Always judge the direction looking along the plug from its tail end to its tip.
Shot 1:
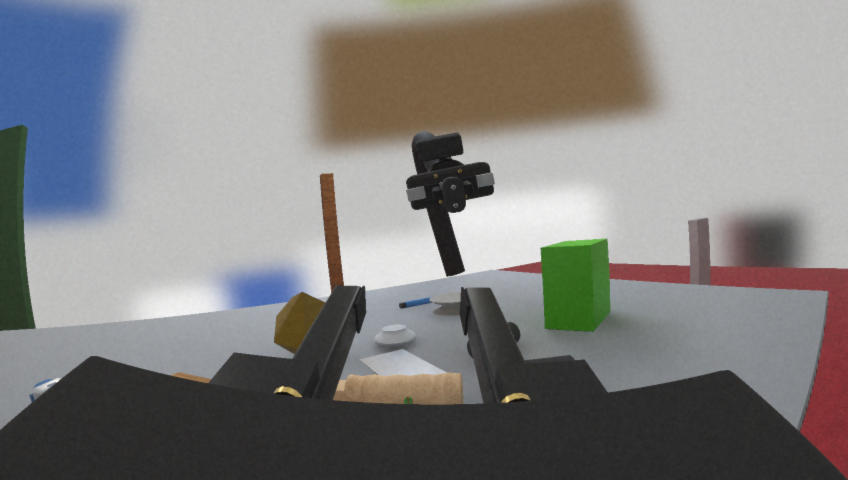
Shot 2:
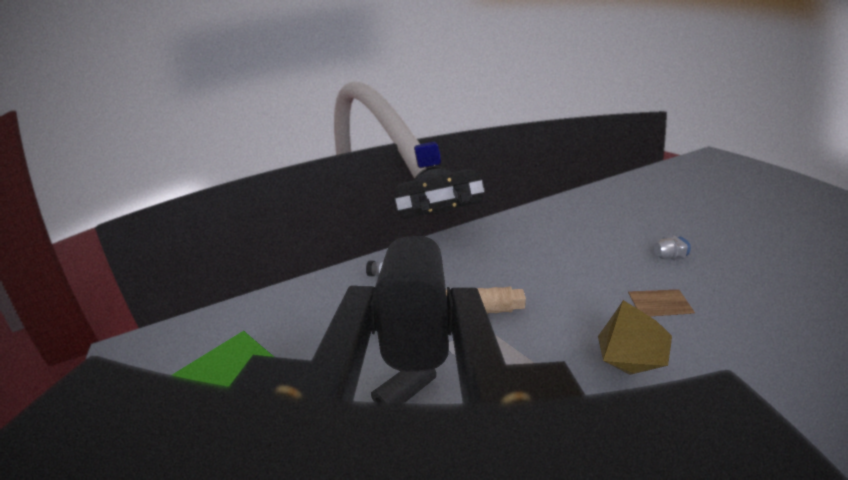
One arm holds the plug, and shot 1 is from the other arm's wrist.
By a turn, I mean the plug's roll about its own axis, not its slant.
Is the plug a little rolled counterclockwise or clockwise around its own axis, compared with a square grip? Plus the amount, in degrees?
counterclockwise, 4.7°
